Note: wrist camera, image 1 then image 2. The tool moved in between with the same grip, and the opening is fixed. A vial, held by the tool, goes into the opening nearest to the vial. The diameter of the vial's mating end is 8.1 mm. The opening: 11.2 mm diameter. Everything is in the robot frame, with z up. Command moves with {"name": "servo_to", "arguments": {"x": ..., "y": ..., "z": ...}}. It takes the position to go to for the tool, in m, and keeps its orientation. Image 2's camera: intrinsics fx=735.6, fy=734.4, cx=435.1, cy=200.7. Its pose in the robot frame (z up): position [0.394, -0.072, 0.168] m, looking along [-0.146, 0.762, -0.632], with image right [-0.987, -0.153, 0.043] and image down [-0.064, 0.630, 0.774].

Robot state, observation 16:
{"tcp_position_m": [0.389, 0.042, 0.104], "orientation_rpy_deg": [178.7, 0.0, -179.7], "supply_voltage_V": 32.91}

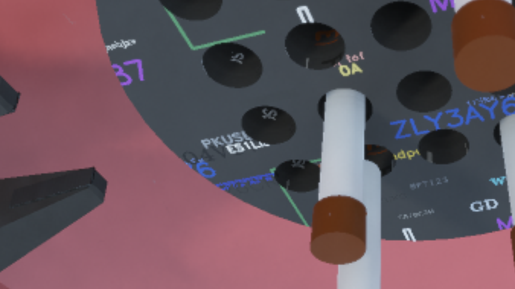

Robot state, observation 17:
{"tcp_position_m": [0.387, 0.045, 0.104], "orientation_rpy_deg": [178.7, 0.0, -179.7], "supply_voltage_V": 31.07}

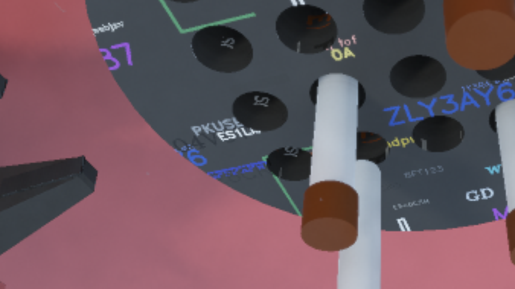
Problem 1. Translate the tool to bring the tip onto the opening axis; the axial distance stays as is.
{"name": "servo_to", "arguments": {"x": 0.387, "y": 0.045, "z": 0.104}}

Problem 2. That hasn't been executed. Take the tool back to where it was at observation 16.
{"name": "servo_to", "arguments": {"x": 0.389, "y": 0.042, "z": 0.104}}

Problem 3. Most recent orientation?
[178.7, 0.0, -179.7]
